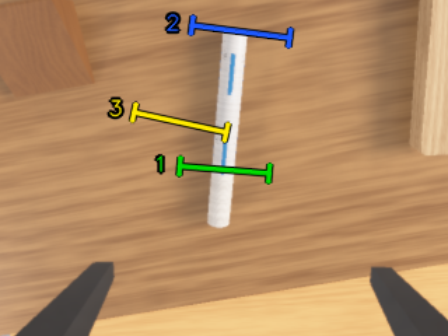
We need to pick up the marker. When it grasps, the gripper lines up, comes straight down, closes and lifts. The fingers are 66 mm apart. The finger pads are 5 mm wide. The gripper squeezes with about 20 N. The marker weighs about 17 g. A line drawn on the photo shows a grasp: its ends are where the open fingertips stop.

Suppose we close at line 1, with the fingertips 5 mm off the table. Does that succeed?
Yes.
